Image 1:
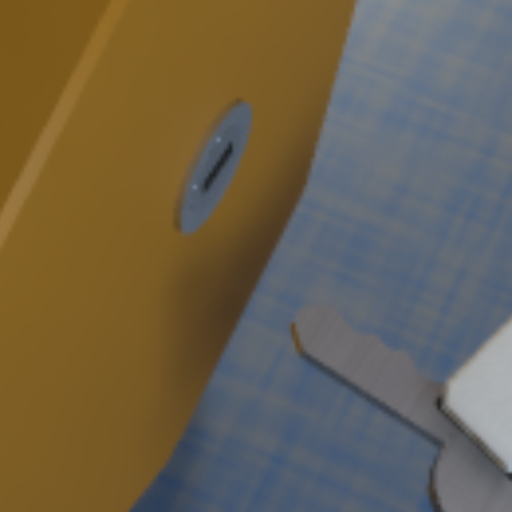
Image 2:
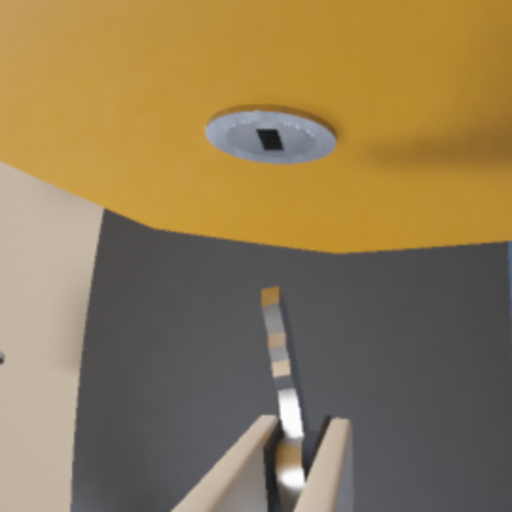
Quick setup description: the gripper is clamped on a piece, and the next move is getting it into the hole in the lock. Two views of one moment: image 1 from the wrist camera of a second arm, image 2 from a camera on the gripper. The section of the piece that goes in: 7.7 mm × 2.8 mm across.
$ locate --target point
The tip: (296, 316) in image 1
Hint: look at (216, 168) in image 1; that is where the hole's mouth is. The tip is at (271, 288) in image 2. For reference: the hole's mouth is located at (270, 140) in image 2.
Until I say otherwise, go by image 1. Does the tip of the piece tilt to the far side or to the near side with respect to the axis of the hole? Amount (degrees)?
10.2 deg to the near side

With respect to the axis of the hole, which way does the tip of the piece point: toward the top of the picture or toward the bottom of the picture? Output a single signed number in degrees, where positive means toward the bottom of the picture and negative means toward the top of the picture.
-6.7

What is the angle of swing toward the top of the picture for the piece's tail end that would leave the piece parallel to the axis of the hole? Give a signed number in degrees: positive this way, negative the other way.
+6.7

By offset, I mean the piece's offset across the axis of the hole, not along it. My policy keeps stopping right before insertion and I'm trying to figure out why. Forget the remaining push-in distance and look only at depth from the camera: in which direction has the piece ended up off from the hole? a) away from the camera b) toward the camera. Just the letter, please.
b

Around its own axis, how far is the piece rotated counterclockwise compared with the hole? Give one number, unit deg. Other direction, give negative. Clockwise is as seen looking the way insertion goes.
+3.6
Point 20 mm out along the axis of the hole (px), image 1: (348, 231)
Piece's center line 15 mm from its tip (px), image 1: (395, 381)
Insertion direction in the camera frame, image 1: [-0.85, -0.40, 0.34]
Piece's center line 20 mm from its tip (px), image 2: (292, 409)
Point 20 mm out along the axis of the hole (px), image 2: (259, 271)
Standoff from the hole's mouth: 20.1 mm
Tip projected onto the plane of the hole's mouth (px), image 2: (279, 173)
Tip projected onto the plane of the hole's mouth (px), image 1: (162, 249)

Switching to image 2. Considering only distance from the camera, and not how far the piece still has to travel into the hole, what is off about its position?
It is too far from the camera

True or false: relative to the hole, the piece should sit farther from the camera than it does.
False

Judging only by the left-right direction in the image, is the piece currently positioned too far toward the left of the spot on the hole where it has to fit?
No

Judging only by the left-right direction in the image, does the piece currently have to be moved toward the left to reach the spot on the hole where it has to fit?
Yes
